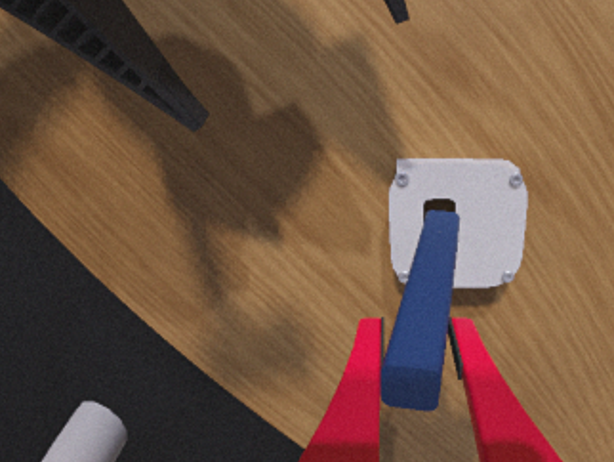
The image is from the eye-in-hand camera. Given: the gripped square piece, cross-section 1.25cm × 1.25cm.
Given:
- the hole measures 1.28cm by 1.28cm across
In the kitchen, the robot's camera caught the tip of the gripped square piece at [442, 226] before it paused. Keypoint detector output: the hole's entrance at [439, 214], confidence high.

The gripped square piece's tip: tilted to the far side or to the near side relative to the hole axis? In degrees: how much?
near side, 2 deg

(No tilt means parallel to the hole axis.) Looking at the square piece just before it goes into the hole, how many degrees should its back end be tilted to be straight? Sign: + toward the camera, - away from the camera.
+2°

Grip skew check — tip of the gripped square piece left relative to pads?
no

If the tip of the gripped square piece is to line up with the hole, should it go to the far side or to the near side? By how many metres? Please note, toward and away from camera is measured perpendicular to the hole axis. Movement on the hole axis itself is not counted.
near side, 0.0009 m

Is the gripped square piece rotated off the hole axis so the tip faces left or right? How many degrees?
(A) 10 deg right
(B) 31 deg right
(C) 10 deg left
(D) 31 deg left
A

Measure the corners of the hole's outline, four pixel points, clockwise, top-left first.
[423, 199], [456, 198], [455, 229], [423, 229]

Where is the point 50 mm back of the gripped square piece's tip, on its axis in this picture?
[427, 303]

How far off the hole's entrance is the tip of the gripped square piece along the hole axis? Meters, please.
0.0123 m

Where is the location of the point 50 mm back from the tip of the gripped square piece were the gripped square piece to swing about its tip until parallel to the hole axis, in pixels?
[458, 290]

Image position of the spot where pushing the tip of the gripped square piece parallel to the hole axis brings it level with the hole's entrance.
[439, 216]
